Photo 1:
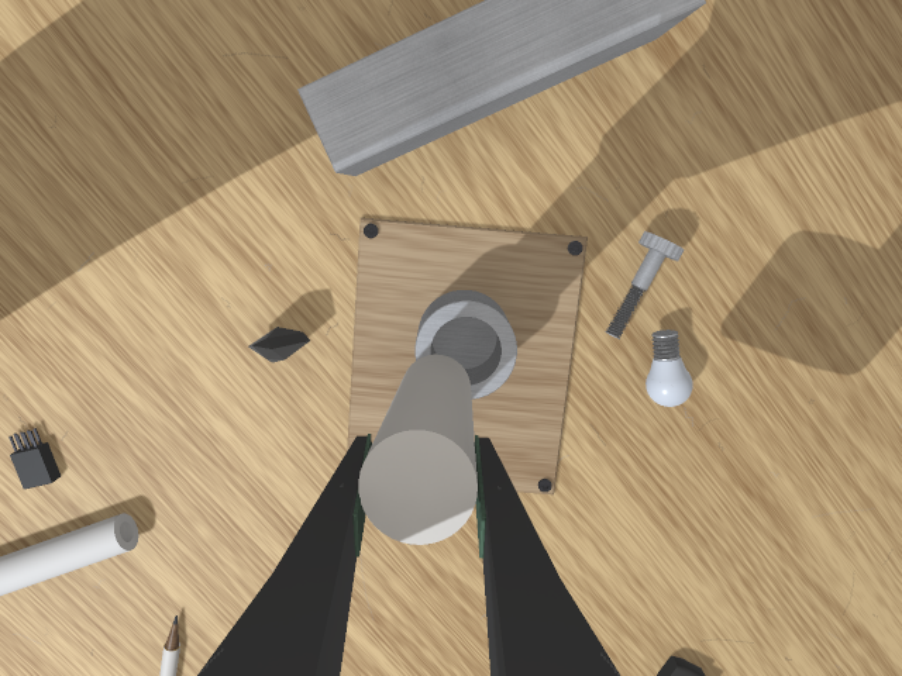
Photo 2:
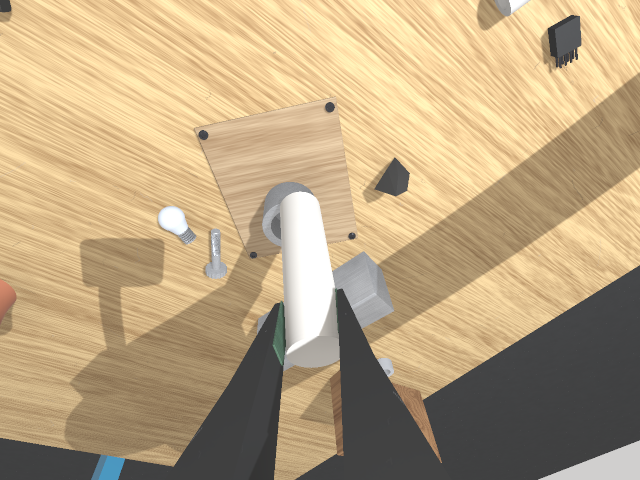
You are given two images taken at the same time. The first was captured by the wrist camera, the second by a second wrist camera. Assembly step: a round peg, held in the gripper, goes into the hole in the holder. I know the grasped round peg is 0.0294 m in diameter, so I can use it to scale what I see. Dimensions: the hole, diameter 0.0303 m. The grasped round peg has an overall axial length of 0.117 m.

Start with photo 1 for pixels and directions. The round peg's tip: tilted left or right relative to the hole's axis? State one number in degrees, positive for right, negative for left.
1.2

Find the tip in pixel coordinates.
(436,388)

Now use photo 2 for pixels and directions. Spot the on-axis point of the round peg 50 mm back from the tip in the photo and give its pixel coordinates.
(305,255)

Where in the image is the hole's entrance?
(290,226)

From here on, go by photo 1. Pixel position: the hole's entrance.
(466,351)

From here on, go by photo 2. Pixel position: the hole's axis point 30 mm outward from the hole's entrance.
(290,251)

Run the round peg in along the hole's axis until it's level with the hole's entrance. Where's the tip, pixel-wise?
(299,206)

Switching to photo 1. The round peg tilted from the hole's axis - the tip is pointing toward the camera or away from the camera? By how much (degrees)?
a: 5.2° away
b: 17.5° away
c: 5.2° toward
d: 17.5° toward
a

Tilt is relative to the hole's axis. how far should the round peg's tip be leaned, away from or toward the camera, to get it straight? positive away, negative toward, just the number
-5.2°

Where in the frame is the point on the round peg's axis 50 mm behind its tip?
(430,418)

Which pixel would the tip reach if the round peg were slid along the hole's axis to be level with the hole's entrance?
(436,386)

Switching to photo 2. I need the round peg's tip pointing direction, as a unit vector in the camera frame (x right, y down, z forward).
[-0.11, -0.67, 0.73]

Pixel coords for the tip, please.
(299,208)

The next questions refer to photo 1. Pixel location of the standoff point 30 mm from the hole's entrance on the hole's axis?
(468,370)

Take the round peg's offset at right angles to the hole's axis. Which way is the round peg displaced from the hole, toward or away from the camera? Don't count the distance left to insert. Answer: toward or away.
away

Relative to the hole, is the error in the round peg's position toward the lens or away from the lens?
Away from the lens
